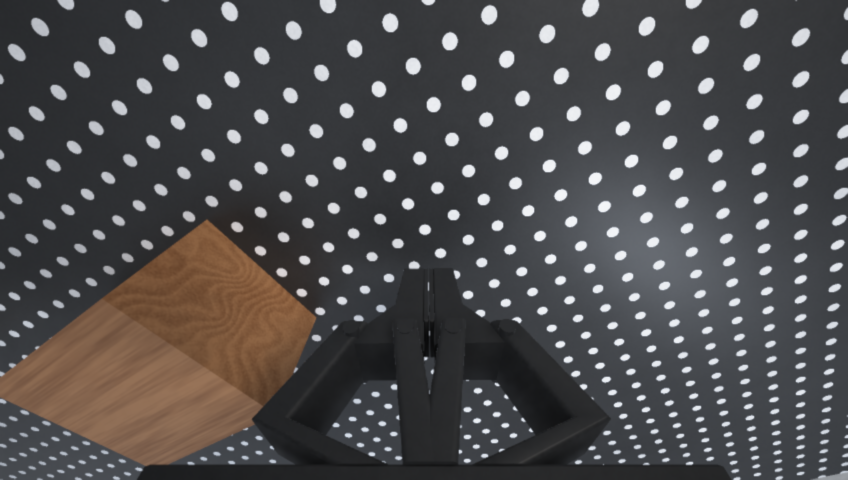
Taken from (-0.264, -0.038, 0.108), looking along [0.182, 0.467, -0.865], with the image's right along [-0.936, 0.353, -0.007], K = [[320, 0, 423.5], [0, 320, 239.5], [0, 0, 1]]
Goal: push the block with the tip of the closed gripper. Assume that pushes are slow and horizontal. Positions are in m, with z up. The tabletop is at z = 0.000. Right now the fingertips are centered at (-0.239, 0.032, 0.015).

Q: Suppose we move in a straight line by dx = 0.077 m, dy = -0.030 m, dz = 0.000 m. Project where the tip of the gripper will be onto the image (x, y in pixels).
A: (202, 285)

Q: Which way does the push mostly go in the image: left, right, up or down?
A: left

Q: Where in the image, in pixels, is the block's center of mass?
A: (180, 347)

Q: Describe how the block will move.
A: It slides, and turns counterclockwise by about 25° (seen from above).
